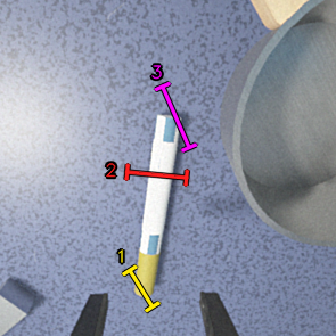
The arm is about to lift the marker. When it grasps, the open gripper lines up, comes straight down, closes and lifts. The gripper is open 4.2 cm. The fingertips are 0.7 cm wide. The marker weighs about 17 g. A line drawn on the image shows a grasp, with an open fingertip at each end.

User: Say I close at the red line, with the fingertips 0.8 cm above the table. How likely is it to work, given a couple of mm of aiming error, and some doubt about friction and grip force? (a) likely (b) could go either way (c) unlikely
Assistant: a
